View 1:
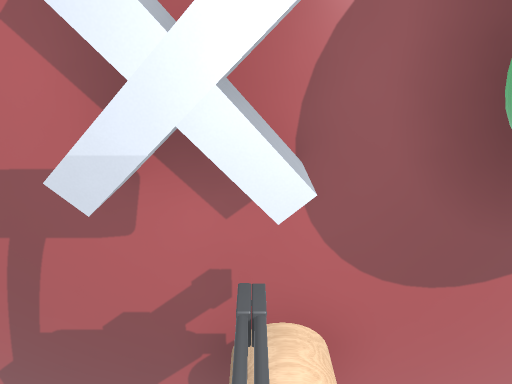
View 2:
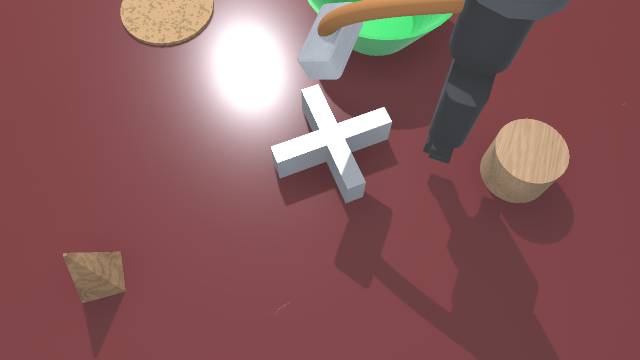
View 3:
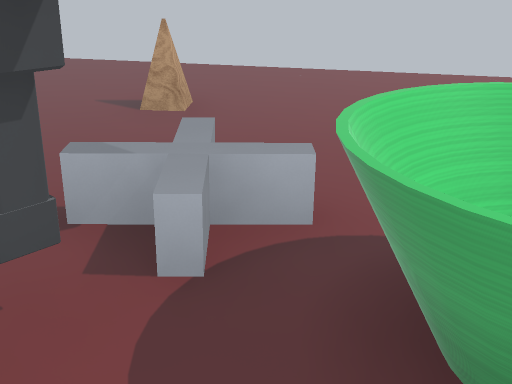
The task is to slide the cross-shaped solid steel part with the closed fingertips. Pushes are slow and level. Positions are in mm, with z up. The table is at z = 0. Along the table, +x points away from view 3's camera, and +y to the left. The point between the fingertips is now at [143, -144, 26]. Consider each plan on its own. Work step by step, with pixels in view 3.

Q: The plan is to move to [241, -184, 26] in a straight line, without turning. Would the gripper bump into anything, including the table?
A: Path of the gripper's tip: [22, 247] to [182, 156]
Height above the table: 26 mm to 26 mm
After 69 mm, a finger hits the cross-shaped solid steel part at [166, 177].
Answer: Yes

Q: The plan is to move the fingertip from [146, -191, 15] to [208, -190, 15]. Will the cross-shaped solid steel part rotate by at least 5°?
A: Center of mass: [191, 183]
Path: [172, 274] to [187, 204]
The line of the push goes through the center of mass.
That leaves almost no lever to turn it.
Answer: No
